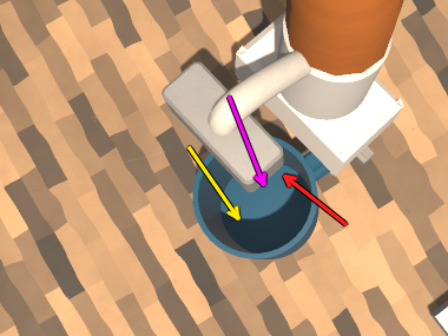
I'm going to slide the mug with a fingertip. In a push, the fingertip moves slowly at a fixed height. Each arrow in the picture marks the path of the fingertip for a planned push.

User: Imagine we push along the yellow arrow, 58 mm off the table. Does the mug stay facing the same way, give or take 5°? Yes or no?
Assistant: No
